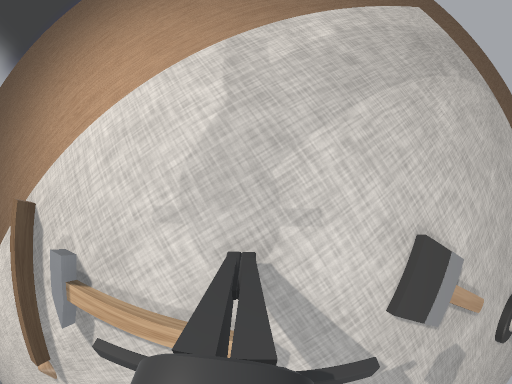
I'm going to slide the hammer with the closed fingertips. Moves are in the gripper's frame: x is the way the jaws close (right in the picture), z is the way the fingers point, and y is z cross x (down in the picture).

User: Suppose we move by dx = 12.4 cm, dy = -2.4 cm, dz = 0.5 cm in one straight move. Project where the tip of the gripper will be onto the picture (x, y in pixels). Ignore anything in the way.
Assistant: (408, 217)

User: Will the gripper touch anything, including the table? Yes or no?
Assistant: No

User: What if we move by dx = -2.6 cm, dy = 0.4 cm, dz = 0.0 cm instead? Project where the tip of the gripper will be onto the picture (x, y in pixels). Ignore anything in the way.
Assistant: (203, 259)
